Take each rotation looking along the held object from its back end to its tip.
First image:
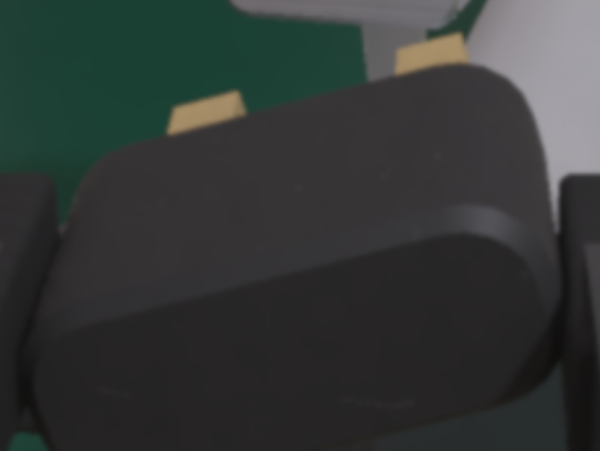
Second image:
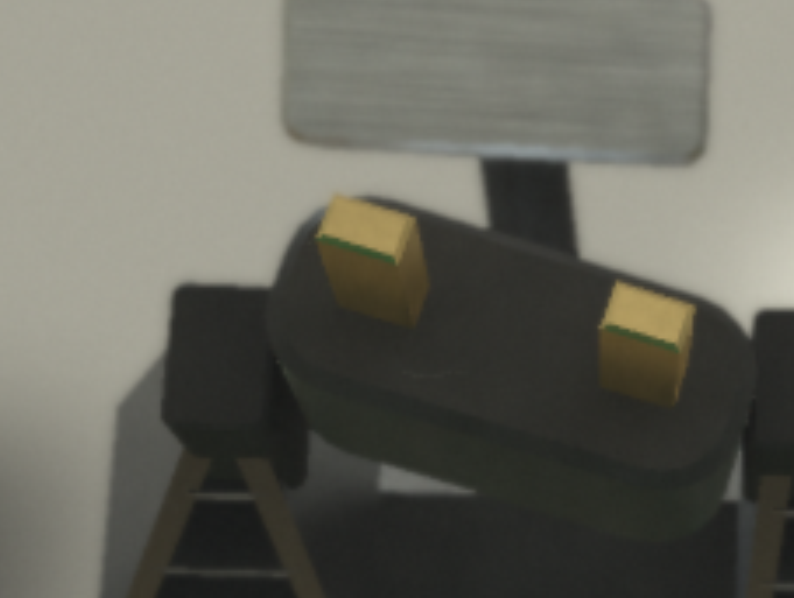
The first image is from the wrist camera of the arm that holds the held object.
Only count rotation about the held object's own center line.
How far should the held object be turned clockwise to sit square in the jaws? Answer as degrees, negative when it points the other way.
+15
